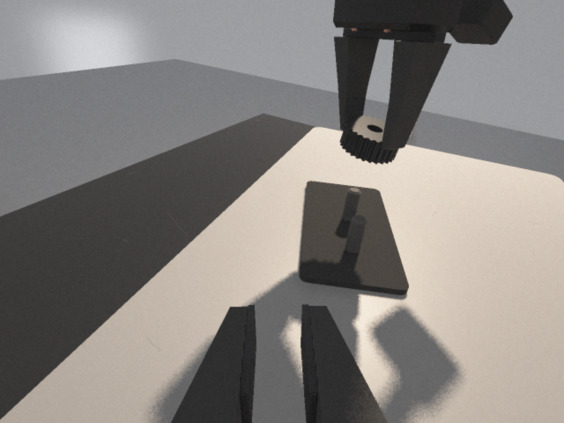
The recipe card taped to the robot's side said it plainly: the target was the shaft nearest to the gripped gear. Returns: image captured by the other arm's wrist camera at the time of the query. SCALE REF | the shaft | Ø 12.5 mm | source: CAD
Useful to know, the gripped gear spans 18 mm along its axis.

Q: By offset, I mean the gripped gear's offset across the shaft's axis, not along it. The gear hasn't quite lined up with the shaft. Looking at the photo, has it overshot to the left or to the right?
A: It has overshot to the right.
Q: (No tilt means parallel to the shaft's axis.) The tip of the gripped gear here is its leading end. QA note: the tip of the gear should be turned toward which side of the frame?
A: Right
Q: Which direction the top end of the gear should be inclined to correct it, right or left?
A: It should be inclined to the left.
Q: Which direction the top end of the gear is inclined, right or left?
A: It is inclined to the right.
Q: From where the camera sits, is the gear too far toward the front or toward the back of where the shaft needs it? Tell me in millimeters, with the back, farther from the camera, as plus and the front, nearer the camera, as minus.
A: -17 mm
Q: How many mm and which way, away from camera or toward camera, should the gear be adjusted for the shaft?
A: 17 mm away from the camera.
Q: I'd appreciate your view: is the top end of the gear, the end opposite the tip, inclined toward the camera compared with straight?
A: Yes
